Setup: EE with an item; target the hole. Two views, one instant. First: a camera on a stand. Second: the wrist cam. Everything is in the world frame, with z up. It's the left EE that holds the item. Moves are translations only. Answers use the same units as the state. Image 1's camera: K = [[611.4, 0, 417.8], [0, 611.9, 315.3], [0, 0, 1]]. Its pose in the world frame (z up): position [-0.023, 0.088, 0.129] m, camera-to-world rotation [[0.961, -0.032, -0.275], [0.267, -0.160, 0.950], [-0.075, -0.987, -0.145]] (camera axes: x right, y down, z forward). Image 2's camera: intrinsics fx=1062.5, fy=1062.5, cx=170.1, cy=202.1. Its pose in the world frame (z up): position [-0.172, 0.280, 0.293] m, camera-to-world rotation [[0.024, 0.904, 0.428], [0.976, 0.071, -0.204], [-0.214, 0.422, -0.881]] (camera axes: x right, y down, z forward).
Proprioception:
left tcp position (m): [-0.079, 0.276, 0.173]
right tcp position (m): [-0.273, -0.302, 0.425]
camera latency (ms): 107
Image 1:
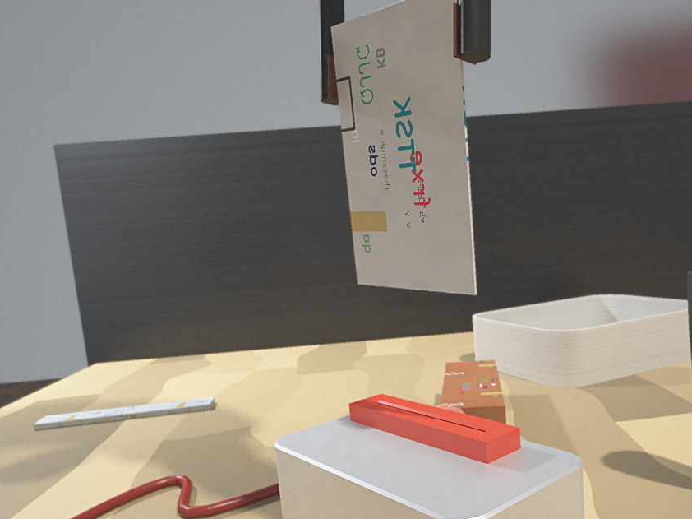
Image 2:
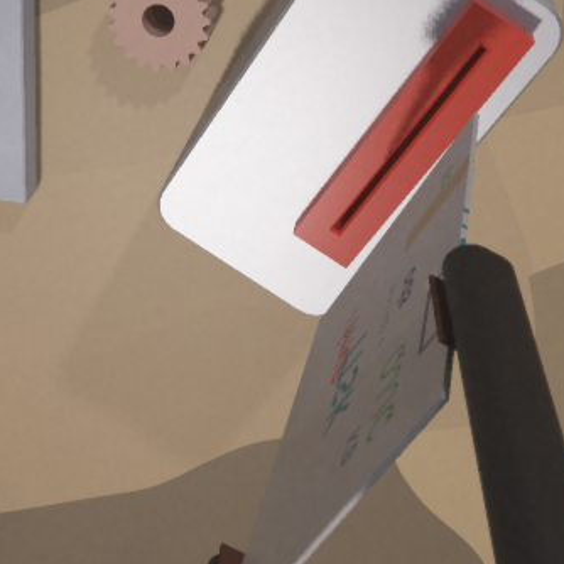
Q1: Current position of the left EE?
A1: [-0.079, 0.276, 0.173]
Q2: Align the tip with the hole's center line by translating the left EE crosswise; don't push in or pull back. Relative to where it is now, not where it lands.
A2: [0.001, 0.001, 0.000]
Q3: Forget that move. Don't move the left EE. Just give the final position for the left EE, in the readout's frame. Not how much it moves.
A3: [-0.079, 0.276, 0.173]
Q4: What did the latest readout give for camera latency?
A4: 107 ms
